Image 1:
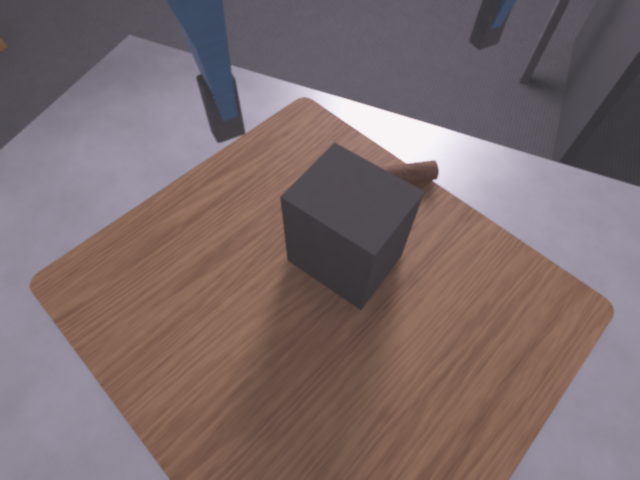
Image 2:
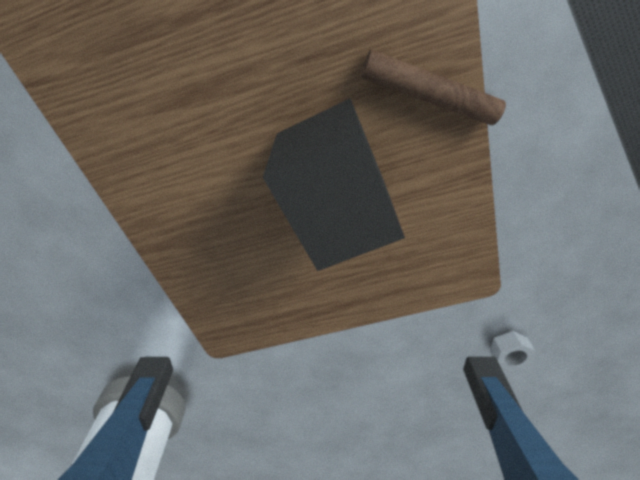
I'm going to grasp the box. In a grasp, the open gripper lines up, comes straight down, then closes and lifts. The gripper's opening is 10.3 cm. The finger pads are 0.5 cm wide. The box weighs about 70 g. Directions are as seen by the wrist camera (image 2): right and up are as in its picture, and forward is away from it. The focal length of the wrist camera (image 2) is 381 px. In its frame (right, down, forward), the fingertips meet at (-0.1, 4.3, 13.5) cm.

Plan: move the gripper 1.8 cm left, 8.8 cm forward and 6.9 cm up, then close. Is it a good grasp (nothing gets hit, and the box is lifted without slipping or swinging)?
No

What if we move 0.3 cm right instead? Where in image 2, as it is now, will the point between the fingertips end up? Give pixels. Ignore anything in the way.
(325, 363)

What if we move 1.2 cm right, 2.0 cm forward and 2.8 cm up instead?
(348, 277)

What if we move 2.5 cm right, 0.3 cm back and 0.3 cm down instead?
(389, 374)

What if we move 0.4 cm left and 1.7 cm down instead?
(306, 412)

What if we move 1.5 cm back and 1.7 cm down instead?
(319, 434)

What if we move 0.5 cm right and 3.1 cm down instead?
(332, 451)

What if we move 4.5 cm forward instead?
(318, 332)

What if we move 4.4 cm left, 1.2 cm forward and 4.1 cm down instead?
(203, 459)
